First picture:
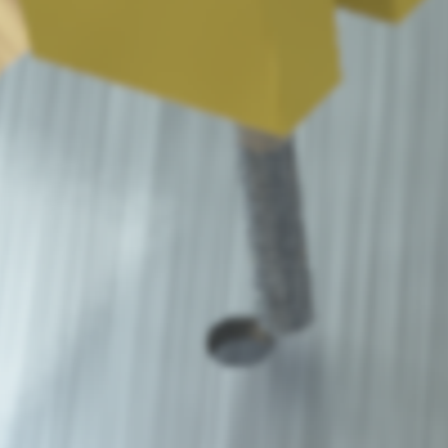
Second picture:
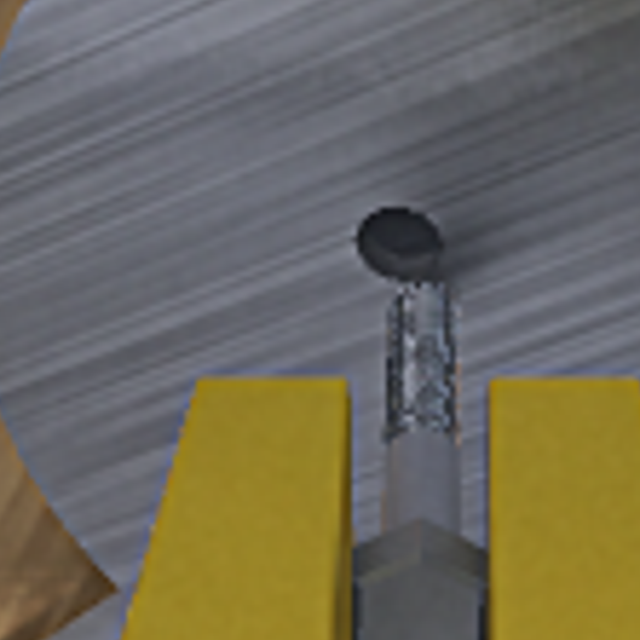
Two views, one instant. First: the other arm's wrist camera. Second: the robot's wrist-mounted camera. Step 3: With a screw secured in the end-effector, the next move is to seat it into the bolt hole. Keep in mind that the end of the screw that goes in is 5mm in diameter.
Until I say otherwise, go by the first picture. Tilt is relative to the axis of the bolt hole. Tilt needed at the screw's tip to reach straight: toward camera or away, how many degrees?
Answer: Away, 9.7°
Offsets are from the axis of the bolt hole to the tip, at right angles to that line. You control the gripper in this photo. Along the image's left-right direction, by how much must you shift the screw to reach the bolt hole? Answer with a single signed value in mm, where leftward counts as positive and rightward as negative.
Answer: +4.2 mm
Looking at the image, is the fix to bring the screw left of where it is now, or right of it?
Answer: The fix is to bring it left.
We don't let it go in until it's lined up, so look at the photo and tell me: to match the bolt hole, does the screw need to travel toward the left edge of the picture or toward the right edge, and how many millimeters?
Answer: Toward the left edge, 4.2 mm
